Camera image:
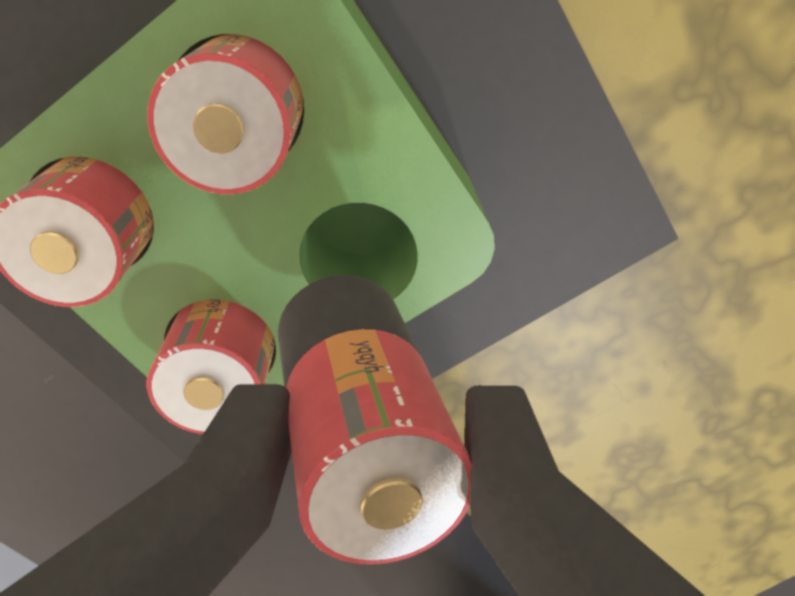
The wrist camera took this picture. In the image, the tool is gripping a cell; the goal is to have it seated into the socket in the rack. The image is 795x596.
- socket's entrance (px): (358, 258)
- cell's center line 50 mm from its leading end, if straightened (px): (326, 515)
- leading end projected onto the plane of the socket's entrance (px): (343, 281)
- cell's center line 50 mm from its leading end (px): (390, 500)
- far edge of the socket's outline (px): (355, 309)
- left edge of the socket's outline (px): (299, 255)
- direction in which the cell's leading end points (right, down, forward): [-0.22, -0.45, 0.87]
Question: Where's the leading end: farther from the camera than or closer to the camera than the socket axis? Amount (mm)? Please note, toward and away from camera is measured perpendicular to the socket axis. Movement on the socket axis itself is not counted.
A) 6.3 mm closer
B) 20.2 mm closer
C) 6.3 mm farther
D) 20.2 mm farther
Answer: C
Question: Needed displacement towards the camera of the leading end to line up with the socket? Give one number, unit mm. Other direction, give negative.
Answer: 6.3
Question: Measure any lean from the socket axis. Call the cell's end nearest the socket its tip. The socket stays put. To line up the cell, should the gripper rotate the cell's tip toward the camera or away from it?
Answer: Rotate the tip 2.6° toward the camera.
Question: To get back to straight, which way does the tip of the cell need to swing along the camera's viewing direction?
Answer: Toward the camera
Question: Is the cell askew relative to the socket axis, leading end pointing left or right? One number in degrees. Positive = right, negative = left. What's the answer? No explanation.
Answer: -10.4
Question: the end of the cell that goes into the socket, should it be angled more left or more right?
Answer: right
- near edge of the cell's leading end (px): (342, 274)
